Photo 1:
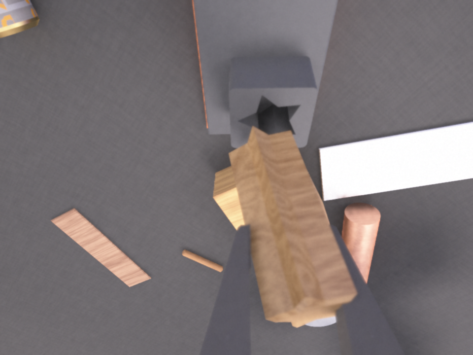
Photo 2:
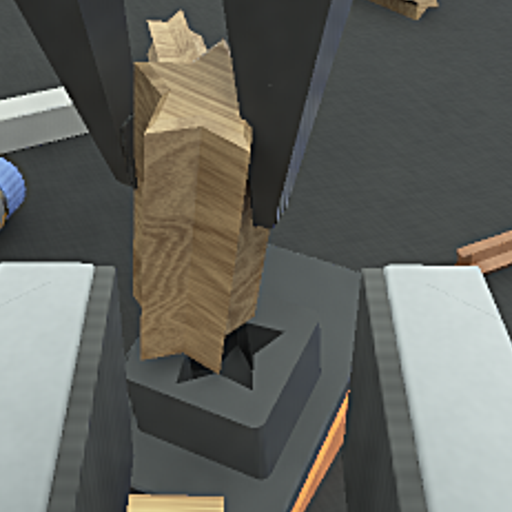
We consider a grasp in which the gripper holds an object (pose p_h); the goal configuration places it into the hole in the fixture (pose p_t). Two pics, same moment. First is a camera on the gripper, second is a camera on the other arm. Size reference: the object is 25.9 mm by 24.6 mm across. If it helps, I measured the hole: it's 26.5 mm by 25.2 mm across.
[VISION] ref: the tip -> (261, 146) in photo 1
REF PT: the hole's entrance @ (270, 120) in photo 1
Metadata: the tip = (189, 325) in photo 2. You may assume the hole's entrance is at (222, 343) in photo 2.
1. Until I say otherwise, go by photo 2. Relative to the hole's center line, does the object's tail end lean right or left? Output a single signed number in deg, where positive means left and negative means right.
-9
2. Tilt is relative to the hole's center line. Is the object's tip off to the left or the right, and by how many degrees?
The left, 9°
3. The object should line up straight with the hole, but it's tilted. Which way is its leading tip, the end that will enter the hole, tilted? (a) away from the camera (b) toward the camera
a
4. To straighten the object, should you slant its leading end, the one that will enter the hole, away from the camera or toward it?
toward
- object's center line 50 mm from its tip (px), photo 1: (296, 260)
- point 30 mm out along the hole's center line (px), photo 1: (276, 177)
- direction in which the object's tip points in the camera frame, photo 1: [-0.17, -0.76, 0.62]
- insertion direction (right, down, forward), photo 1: [0.00, -0.79, 0.62]
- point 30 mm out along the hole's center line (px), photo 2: (208, 251)
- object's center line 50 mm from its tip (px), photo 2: (203, 161)
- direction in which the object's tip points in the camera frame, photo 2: [-0.09, 0.65, 0.75]
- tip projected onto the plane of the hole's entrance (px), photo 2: (195, 353)
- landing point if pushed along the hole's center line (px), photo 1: (260, 129)
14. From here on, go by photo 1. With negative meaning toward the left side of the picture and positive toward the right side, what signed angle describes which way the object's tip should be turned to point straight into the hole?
+10°
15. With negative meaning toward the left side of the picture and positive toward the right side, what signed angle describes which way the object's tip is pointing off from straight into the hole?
-10°
